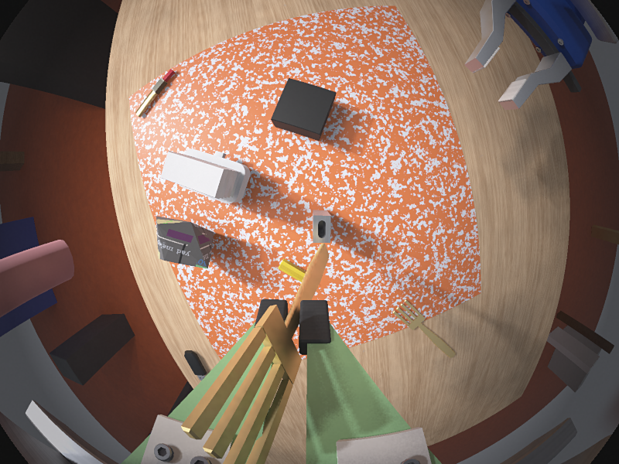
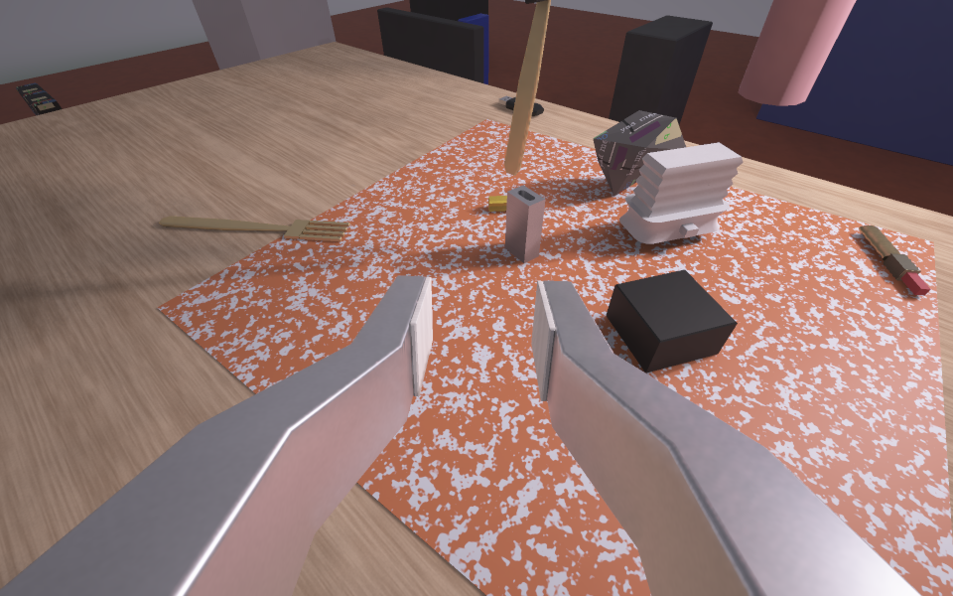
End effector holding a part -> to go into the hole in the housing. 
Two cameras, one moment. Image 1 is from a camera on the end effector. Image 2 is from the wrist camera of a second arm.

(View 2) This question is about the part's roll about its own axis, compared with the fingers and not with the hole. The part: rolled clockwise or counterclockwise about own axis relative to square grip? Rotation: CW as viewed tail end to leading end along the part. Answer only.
Counterclockwise
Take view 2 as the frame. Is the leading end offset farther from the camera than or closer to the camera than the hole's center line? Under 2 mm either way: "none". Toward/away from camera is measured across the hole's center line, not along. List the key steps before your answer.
Leading end at x=510, y=173, hole at x=526, y=195
Gap along the axis ≈ 8.8 mm
Pushed straight in, it lands at x=510, y=187
Its miss has a component of 6.7 px farther from the camera
Scale that way ≈ 0.94 px/mm
Offset = 6.7 / 0.94 = 7.1 mm
So: Farther
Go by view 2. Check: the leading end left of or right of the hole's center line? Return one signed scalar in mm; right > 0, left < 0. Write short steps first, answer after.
Leading end at x=510, y=173, hole at x=526, y=195
Gap along the axis ≈ 8.8 mm
Pushed straight in, it lands at x=510, y=187
Its miss has a component of 16.4 px left
Scale that way ≈ 1.8 px/mm
Offset = 16.4 / 1.8 = 9.1 mm
So: -9.1
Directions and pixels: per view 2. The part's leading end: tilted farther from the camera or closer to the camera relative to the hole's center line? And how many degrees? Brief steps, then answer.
Leading end at x=510, y=173
50 mm back along its center line: x=530, y=73
If it were straight, that would be at x=515, y=74
The difference has a component of 3.7 px farther from the camera
At about 0.69 px/mm, that's 3.7 / 0.69 = 5.4 mm
Its tail end leans asin(5.4 / 50) = 6° that way, so its leading end points closer to the camera
So: Closer, 6 degrees
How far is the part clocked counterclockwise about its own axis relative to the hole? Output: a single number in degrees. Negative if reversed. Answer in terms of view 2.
20
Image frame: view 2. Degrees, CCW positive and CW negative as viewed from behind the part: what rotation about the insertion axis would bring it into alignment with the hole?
-20°
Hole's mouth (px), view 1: x=321, y=229
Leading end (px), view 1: x=325, y=249
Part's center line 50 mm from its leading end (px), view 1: x=312, y=277
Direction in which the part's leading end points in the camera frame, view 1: [0.18, -0.17, 0.97]
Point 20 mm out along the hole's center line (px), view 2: x=528, y=161
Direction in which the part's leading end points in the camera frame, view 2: [-0.13, 0.77, 0.63]
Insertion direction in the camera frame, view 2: [0.01, 0.71, 0.70]
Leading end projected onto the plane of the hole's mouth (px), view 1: x=324, y=245
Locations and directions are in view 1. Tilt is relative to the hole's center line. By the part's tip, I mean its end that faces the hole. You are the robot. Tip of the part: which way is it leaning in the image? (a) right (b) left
a
